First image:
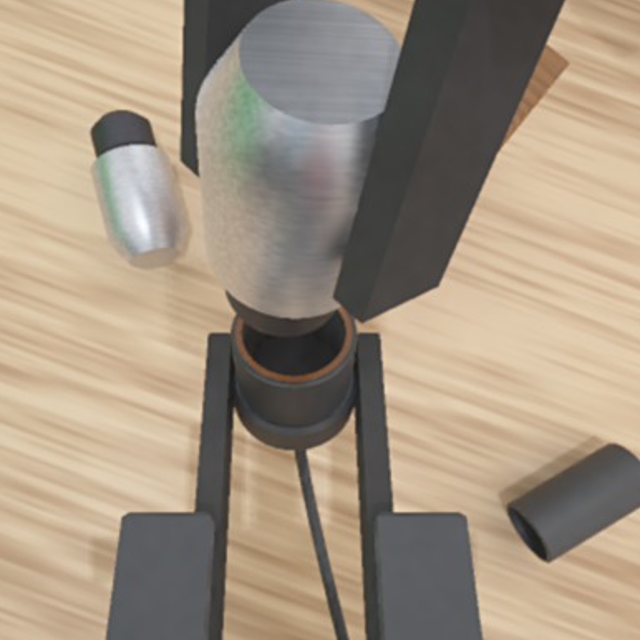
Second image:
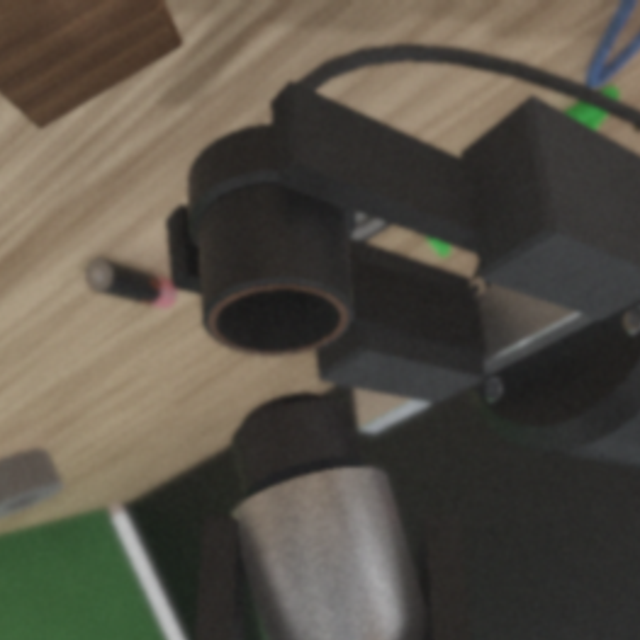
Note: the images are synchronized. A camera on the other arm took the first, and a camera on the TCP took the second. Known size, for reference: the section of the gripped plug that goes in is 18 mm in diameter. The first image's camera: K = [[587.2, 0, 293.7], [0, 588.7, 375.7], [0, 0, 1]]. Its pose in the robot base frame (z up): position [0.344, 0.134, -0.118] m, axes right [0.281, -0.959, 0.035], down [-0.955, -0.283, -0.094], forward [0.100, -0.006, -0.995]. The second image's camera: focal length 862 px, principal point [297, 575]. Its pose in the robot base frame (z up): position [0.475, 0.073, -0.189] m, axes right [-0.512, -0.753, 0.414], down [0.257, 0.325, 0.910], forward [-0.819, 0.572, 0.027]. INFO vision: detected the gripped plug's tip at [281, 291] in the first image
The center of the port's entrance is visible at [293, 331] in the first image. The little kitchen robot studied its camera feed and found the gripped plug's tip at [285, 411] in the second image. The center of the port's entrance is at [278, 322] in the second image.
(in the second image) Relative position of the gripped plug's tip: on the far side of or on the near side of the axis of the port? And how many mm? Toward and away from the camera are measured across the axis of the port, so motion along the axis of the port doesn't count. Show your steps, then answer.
The second image: tip at [285, 411], port at [278, 322]
The first image: tip at [281, 291], port at [293, 331]
Let g be the gap along the axis, d the offset away from the second image's camera, and s the offset to the right in the second image
s ≈ 0.3 mm
In the second image it looks 12.8 mm out along the axis: 0.88 g + 0.48 d = 12.8
In the first image it looks -1.8 mm across the axis (right is positive): -0.8 d + 0.59 s = -1.8
Solving: g = 13.2 mm, d = 2.5 mm
Final answer: far side, 2.5 mm
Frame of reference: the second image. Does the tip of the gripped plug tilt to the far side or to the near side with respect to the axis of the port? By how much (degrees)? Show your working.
If it were straight, the gripped plug would be seen about 67° from end-on
It's seen about 68° from end-on
Its rear end leans 68 - 67 = 1° to the far side, so its tip points to the near side
Final answer: near side, 1°
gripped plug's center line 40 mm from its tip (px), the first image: [319, 80]
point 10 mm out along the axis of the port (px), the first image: [293, 295]
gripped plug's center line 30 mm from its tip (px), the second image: [338, 604]
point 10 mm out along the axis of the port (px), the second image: [281, 384]
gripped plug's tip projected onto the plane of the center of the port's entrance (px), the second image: [280, 330]
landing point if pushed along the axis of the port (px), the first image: [283, 339]
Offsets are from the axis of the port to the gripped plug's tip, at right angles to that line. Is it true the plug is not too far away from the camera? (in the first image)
Yes
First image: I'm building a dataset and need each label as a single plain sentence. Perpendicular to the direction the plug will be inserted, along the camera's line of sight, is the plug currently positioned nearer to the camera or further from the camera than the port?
It is positioned nearer to the camera.
